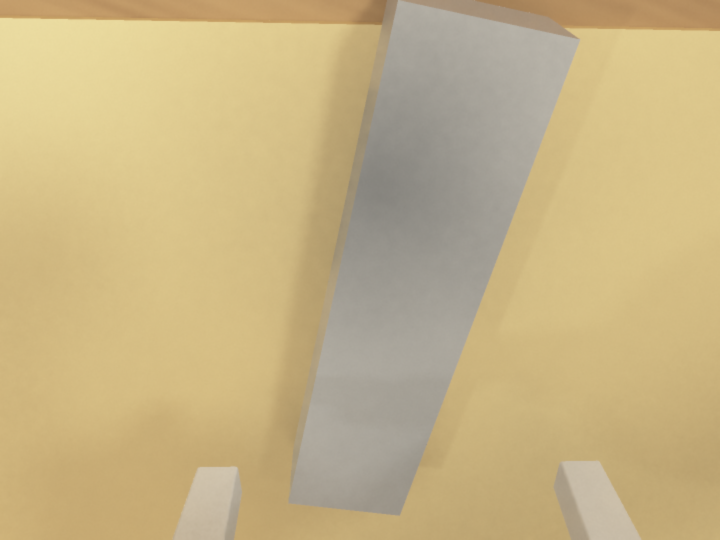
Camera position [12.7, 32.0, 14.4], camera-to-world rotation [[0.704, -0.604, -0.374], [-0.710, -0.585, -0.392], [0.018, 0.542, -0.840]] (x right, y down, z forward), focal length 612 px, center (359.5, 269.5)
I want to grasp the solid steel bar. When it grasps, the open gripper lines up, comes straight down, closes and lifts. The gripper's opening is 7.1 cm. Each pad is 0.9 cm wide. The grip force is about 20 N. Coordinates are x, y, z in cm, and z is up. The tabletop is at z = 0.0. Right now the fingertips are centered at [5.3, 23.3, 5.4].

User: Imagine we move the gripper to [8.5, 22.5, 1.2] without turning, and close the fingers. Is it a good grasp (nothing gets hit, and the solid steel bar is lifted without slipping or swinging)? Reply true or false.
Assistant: false

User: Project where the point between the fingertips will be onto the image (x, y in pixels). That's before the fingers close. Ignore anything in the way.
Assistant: [493, 302]

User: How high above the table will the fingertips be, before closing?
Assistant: 1.2 cm
